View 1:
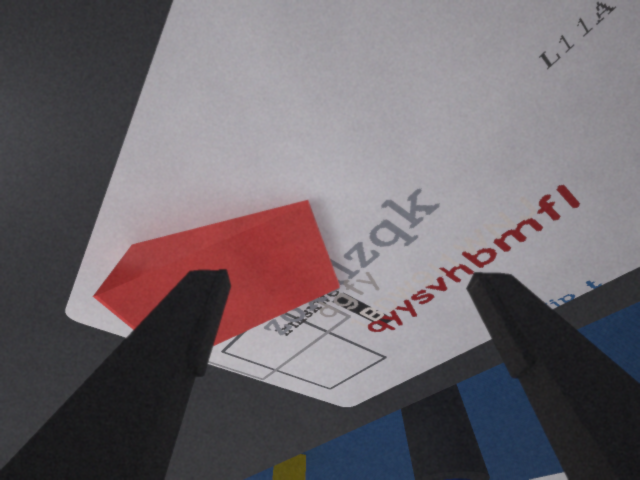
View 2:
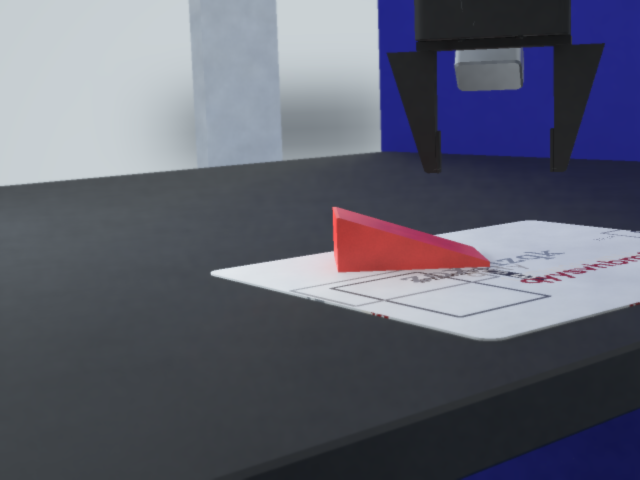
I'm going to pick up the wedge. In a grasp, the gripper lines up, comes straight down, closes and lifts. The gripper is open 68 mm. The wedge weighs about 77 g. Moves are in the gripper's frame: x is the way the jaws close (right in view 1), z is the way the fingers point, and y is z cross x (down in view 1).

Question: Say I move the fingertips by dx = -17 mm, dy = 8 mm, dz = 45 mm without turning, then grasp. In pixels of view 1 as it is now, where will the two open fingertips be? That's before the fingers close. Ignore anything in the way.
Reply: (217, 209) and (380, 211)

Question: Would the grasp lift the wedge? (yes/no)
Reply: no
